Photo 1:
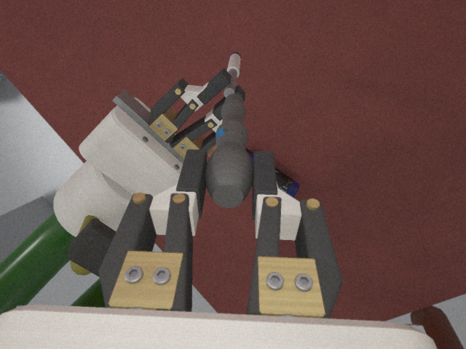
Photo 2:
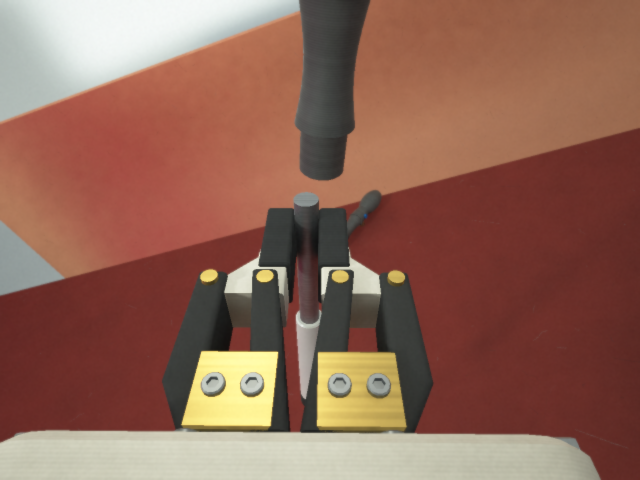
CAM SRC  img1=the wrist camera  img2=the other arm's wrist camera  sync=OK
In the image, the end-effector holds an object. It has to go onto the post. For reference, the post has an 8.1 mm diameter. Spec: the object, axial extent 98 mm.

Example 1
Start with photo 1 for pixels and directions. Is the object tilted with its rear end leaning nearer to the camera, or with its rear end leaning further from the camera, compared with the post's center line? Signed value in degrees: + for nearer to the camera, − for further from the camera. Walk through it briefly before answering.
Leading end at (234, 102)
50 mm back along its center line: (231, 138)
If it were straight, that would be at (230, 133)
The difference has a component of 5.8 px further from the camera
At about 1.63 px/mm, that's 5.8 / 1.63 = 3.6 mm
Its rear end leans asin(3.6 / 50) = 4° that way, so its leading end points nearer to the camera
Answer: -4
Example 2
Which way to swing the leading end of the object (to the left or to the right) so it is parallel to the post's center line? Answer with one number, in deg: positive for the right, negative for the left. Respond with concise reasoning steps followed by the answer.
Leading end at (234, 102)
50 mm back along its center line: (231, 138)
If it were straight, that would be at (230, 133)
The difference has a component of 2.0 px to the right
At about 1.8 px/mm, that's 2.0 / 1.8 = 1.1 mm
Its rear end leans asin(1.1 / 50) = 1° that way, so its leading end points to the left
Answer: 1
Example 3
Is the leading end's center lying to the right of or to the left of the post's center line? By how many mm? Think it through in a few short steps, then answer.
Leading end at (234, 102), post at (229, 93)
Gap along the axis ≈ 10.5 mm
Pushed straight on, it lands at (234, 97)
Its miss has a component of 5.9 px to the right
Scale that way ≈ 1.37 px/mm
Offset = 5.9 / 1.37 = 4.3 mm
Answer: 4.3 mm right
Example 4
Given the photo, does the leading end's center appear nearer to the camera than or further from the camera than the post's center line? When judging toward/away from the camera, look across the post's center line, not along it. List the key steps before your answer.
Photo 1: leading end at (234, 102), post at (229, 93)
Photo 2: leading end at (321, 168), post at (306, 199)
Let g be the gap along the axis, d the offset away from photo 1's camera, and s the offset to the right in photo 1
s ≈ 4.3 mm
In photo 1 it looks 5.3 mm out along the axis: 0.3 g + 0.95 d - 0.03 s = 5.3
In photo 2 it looks 9.0 mm out along the axis: 0.82 g - 0.45 d + 0.34 s = 9.0
Solving: g = 10.5 mm, d = 2.4 mm
Answer: Further
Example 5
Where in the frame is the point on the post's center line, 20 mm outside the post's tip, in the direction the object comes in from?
(227, 102)
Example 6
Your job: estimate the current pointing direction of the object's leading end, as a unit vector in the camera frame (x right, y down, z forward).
[0.03, -0.61, 0.79]
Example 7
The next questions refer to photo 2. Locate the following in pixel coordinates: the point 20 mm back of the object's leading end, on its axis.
(326, 104)
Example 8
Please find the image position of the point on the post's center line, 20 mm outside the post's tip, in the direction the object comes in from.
(304, 140)
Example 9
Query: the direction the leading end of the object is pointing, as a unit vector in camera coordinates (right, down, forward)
[-0.06, 0.73, 0.68]
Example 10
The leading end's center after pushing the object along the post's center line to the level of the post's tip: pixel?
(321, 197)
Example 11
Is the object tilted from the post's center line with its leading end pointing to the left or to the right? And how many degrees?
4° left
